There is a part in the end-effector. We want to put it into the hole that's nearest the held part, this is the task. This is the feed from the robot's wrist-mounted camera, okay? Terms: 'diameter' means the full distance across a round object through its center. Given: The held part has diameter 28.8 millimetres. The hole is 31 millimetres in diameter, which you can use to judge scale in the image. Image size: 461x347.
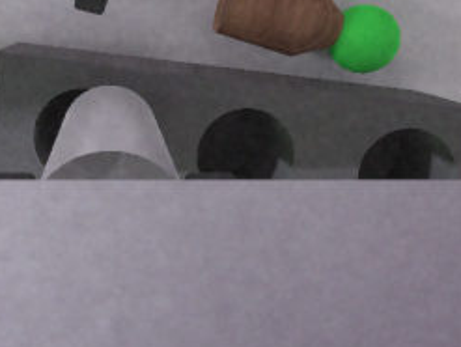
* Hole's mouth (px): (82, 137)
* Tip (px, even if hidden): (109, 131)
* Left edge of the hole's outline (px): (33, 137)
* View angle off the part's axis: 11°
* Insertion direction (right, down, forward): [0.00, -0.17, 0.98]
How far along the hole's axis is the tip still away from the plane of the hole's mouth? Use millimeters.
Unclear when looking along the axis: about 0 to 19 mm. A side view would settle it.
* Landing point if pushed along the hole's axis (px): (109, 128)
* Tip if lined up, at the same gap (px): (82, 140)
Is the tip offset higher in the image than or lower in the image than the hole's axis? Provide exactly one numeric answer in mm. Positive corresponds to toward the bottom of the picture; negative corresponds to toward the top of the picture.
-2.7
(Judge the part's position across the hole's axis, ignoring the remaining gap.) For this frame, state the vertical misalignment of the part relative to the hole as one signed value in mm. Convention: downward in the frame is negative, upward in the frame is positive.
+2.7 mm
